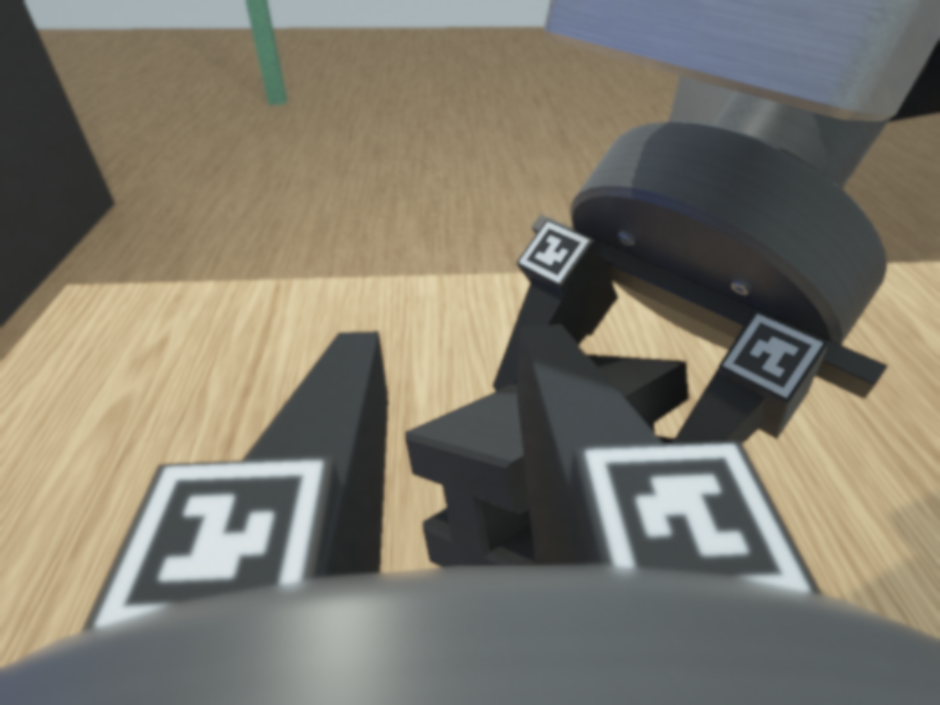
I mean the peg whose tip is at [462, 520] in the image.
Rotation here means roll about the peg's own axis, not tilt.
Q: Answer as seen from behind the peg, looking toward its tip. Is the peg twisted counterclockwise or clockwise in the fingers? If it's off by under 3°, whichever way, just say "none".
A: Clockwise
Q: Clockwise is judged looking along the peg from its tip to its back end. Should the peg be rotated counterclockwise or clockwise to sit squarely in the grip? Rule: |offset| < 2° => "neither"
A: Clockwise
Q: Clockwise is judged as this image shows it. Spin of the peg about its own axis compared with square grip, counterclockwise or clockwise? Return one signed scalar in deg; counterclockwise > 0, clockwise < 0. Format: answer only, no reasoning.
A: 27
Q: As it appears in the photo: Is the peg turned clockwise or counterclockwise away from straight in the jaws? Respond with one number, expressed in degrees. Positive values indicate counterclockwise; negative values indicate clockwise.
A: 27
